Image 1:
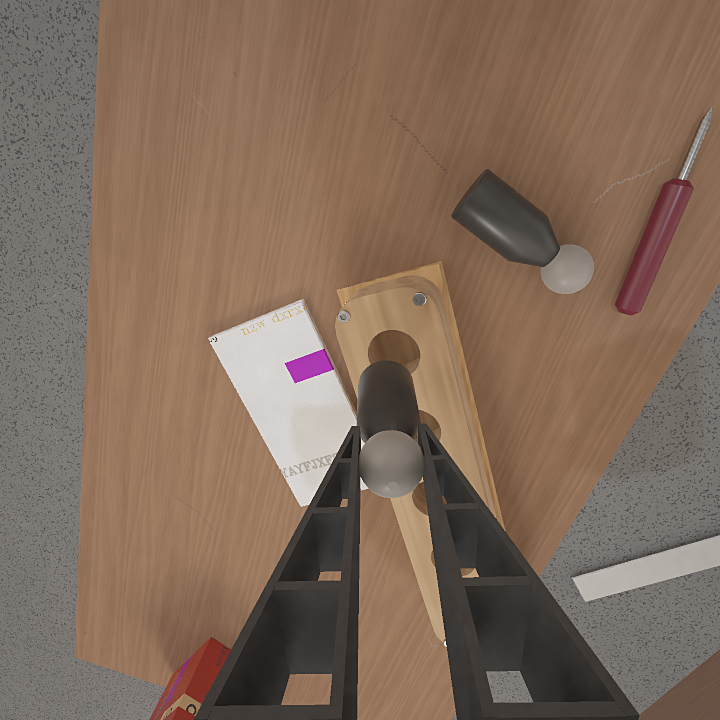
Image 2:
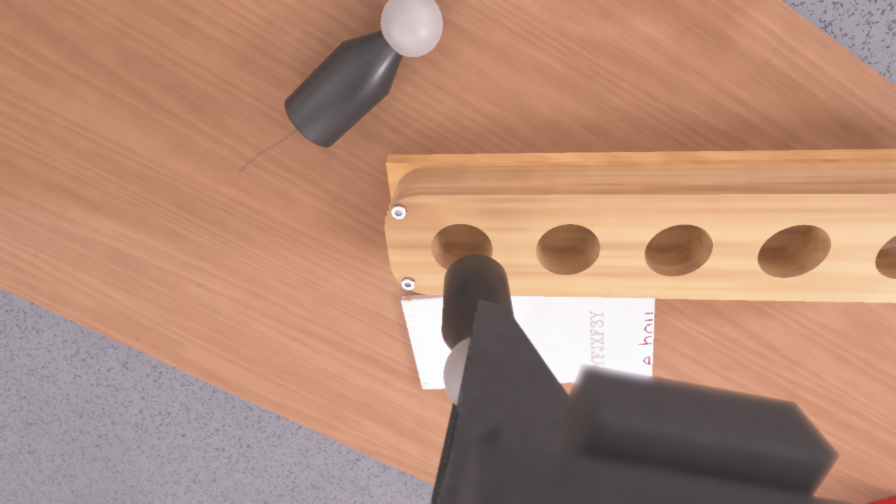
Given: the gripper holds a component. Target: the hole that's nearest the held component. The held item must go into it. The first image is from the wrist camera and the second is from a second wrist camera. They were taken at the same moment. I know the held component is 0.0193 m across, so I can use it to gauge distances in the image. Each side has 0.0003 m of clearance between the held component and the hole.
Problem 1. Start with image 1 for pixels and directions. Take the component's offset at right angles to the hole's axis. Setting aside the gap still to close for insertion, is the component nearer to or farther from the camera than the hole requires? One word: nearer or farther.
farther
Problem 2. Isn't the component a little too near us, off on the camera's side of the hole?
No
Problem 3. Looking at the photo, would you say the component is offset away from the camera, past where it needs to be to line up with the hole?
Yes
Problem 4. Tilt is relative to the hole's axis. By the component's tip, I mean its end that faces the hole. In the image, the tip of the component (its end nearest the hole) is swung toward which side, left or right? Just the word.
left
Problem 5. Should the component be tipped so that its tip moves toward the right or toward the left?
Its tip should move toward the right.
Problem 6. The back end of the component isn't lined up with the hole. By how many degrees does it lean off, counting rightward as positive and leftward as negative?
+12°
